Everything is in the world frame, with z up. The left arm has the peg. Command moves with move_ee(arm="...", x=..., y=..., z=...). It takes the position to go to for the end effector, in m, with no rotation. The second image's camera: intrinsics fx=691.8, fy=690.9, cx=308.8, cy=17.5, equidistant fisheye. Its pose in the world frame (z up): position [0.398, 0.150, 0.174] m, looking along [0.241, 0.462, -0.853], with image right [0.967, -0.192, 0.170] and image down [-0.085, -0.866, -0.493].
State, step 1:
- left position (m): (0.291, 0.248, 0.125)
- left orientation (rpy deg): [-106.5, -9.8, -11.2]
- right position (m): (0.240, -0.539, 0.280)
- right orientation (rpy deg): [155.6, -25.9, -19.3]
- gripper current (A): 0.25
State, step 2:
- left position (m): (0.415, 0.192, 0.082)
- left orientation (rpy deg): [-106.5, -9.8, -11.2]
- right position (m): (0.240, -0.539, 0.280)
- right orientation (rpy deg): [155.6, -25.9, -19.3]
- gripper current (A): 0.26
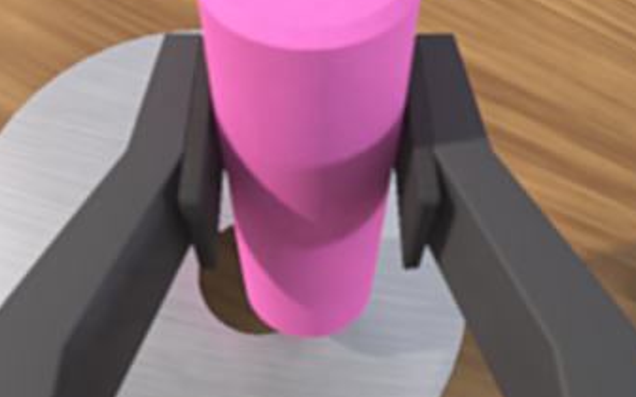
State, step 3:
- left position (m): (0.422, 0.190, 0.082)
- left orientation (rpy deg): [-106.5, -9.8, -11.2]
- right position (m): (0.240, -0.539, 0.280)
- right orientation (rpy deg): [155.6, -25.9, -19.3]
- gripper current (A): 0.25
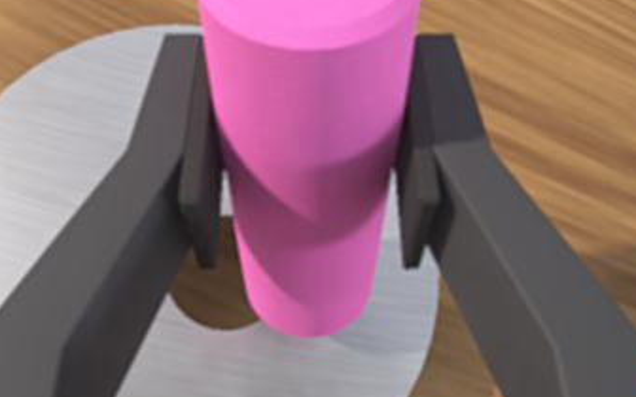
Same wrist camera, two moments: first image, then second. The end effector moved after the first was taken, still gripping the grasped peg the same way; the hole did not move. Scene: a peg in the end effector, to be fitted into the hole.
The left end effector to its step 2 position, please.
move_ee(arm="left", x=0.415, y=0.192, z=0.082)
